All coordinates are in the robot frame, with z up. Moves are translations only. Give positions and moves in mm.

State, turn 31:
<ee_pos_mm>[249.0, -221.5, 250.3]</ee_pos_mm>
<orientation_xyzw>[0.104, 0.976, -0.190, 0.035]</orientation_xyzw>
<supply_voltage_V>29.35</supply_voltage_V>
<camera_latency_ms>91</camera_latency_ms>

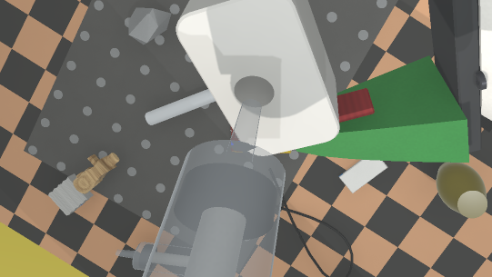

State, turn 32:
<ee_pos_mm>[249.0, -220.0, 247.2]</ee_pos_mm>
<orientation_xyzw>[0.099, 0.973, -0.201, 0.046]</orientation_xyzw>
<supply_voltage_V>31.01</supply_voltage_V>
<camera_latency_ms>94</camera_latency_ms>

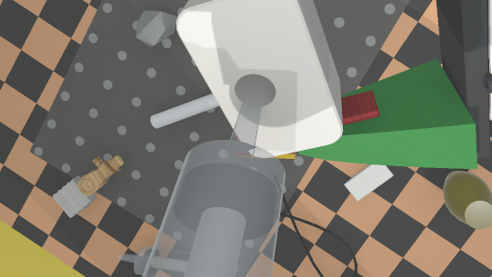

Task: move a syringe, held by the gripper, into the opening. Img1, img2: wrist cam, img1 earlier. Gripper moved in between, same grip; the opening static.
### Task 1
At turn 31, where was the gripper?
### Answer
[249.0, -221.5, 250.3]
